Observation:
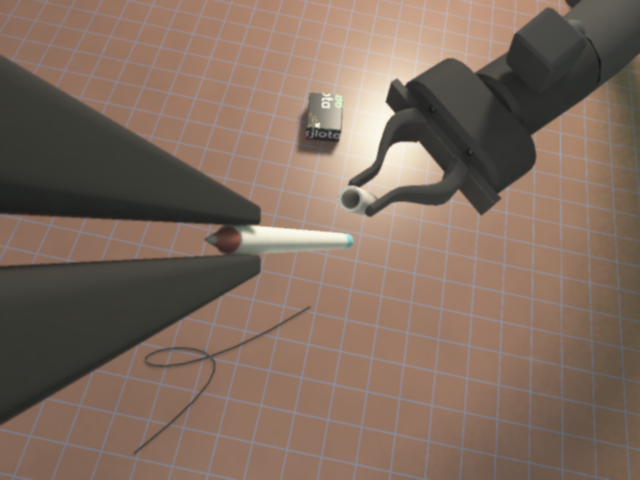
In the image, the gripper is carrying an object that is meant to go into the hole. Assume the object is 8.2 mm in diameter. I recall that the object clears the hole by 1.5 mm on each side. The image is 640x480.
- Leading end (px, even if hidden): (346, 241)
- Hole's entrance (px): (350, 199)
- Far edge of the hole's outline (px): (341, 197)
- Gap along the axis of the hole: 6 mm
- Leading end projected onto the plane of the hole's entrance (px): (349, 241)

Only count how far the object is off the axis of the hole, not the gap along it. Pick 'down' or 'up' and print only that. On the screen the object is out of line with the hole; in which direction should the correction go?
up

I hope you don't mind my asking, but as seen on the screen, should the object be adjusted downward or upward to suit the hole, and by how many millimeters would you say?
Upward, 24 mm

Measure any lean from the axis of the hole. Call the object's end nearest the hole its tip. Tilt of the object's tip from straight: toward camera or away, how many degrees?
Away, 3.6°

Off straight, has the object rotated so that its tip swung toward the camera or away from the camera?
Away from the camera

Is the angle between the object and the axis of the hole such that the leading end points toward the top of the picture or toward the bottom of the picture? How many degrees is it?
Down, 0.8°
